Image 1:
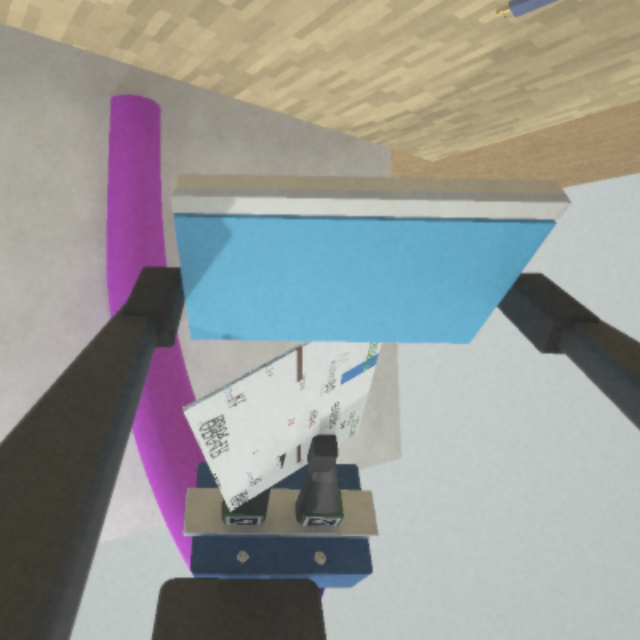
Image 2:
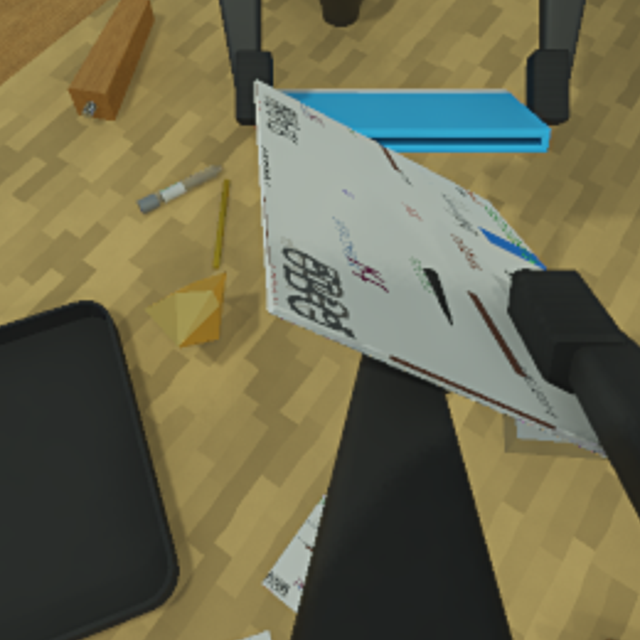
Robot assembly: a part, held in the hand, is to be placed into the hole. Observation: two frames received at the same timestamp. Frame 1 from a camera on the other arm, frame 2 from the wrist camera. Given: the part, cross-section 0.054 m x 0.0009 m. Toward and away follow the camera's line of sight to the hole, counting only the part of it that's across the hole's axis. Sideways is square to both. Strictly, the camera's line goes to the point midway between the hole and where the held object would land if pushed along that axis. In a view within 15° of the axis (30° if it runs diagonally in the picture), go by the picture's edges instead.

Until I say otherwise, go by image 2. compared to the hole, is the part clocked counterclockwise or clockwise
clockwise
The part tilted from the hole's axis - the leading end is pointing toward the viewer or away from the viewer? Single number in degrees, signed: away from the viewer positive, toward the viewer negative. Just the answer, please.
-2.4
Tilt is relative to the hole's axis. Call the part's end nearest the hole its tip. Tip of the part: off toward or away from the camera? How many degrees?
Toward, 2.4°
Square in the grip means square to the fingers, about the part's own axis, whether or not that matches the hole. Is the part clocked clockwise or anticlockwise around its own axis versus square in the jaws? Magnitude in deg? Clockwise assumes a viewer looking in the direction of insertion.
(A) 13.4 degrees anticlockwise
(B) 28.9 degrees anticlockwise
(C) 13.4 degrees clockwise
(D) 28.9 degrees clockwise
D
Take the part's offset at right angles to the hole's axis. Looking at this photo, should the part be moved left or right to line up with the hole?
It should be moved right.
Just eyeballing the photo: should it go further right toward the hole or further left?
It should go further right.
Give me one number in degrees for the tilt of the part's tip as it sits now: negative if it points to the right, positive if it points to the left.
+5.2°
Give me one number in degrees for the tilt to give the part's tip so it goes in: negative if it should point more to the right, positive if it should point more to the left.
-5.2°
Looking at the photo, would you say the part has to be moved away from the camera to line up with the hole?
Yes
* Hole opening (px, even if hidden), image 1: (328, 332)
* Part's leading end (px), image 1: (294, 348)
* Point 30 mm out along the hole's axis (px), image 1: (311, 394)
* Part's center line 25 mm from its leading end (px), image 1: (295, 397)
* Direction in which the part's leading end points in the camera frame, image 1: [-0.08, -0.66, -0.75]
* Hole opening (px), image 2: (407, 141)
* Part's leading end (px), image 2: (376, 144)
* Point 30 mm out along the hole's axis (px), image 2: (427, 191)
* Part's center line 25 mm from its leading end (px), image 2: (402, 188)
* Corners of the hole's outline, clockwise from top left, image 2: (278, 137), (538, 137), (537, 145), (278, 145)
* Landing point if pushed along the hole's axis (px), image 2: (375, 137)
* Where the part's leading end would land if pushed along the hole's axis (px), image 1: (297, 335)
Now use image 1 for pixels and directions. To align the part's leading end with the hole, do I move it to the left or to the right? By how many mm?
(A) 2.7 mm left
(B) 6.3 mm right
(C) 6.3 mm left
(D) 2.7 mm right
B
